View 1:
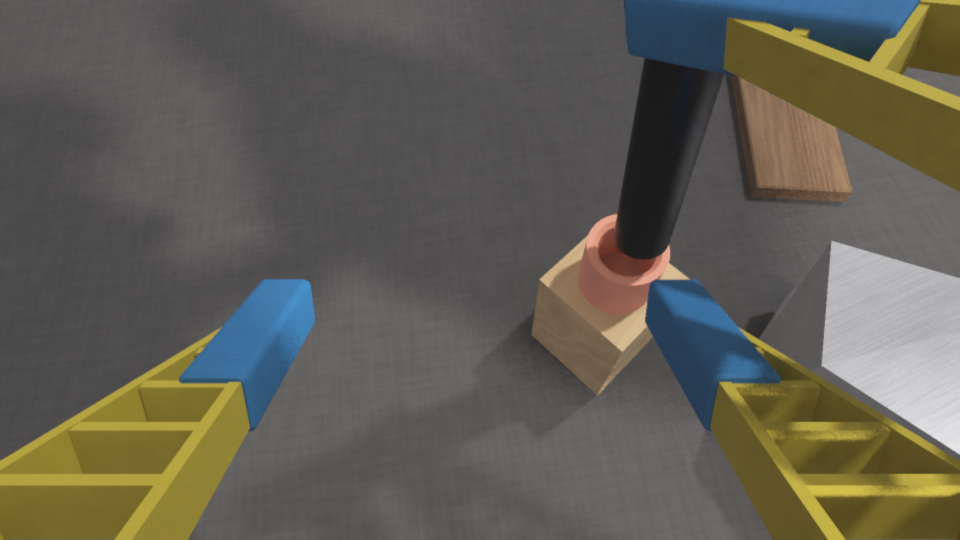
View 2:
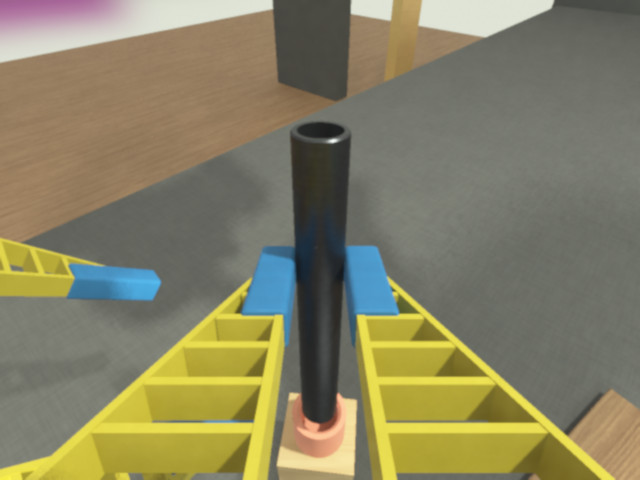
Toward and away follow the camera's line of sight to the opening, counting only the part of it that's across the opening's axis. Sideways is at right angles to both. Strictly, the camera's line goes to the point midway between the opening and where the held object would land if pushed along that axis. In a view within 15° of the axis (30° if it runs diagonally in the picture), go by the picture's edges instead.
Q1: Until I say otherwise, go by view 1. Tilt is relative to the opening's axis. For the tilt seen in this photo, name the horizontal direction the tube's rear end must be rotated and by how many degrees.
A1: Right, 5°
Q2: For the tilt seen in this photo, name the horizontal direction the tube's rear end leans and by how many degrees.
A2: Left, 5°
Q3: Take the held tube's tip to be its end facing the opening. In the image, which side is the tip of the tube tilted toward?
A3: Right
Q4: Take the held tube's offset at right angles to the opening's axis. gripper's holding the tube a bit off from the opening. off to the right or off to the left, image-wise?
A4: to the right
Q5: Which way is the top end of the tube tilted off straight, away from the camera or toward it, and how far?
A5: Away from the camera, 2 degrees
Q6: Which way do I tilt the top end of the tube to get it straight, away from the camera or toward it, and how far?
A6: Toward the camera, 2 degrees
